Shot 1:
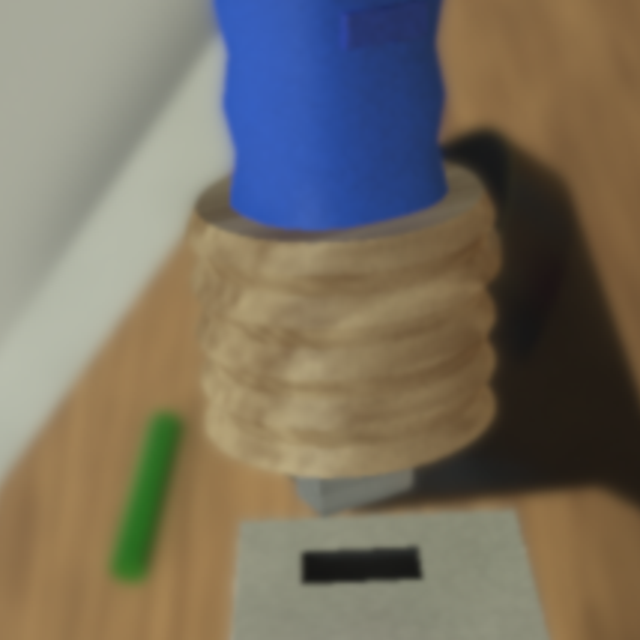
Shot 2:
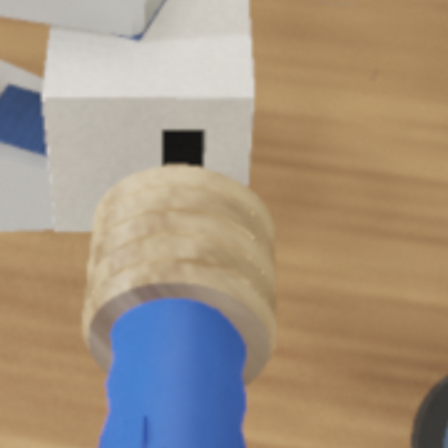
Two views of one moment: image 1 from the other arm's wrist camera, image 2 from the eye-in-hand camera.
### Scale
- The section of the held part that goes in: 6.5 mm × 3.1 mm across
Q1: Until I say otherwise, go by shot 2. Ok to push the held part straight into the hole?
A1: Not yet. Twist the held part 29.7° clockwise, as seen from its rear end. Then slide it straight in.
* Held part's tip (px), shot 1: (355, 493)
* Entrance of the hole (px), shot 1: (361, 565)
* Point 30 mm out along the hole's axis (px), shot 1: (344, 82)
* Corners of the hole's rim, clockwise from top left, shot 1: (302, 551), (417, 546), (422, 579), (302, 584)
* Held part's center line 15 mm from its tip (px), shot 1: (342, 262)
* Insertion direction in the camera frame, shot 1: [0.02, 0.89, 0.46]
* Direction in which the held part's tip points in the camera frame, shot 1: [0.03, 0.87, 0.49]
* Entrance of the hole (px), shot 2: (183, 158)
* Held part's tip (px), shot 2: (185, 191)
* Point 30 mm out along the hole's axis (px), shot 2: (183, 406)
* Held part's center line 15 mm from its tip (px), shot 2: (180, 309)
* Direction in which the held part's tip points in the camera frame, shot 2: [0.06, -0.71, 0.70]
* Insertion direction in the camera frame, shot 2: [0.03, -0.72, 0.69]
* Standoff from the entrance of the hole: 5.0 mm
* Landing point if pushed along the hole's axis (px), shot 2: (185, 156)
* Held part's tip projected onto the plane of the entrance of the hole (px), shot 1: (357, 563)

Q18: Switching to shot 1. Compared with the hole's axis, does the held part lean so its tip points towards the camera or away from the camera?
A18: Away

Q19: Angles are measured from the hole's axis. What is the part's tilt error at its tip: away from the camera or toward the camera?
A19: The tip is off by 1.8° away from the camera.
